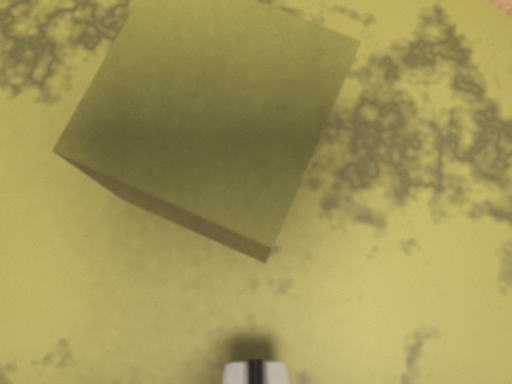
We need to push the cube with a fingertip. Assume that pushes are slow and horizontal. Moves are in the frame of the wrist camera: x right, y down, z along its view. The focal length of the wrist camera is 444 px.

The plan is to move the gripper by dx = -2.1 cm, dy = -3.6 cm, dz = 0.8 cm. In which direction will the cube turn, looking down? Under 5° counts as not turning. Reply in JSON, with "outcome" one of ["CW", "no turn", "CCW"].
{"outcome": "CW"}
